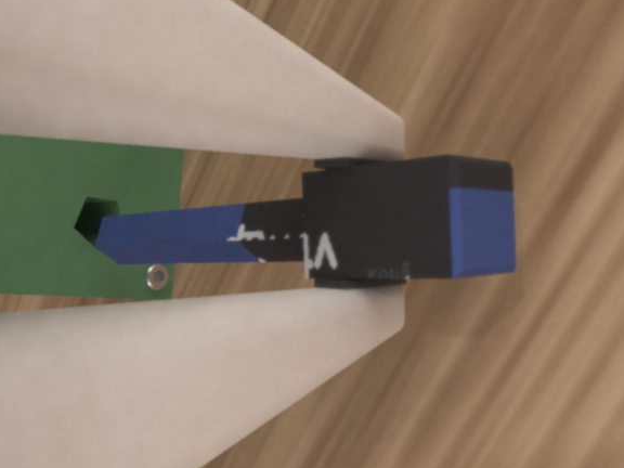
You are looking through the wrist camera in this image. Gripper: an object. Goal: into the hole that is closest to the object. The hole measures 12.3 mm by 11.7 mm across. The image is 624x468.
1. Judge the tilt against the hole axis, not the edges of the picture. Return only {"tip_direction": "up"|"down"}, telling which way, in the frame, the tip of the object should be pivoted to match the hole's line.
{"tip_direction": "up"}
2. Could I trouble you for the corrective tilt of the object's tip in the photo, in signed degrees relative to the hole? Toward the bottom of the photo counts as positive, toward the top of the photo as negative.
-1.7°
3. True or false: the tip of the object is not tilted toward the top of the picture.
True
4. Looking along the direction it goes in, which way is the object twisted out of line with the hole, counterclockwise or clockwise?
It's twisted 6.2° counterclockwise out of line.
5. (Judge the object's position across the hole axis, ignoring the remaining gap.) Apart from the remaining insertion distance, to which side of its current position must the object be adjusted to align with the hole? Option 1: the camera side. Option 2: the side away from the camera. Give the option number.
2
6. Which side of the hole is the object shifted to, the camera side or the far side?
The camera side, 2.0 mm.
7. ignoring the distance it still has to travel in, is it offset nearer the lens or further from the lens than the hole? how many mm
nearer the lens, 2.0 mm
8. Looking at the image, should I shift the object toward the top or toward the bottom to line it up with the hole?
Shift it toward the top of the image.
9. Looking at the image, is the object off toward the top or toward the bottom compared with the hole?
It's off toward the bottom of the image.
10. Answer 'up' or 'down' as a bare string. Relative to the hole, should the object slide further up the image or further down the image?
up
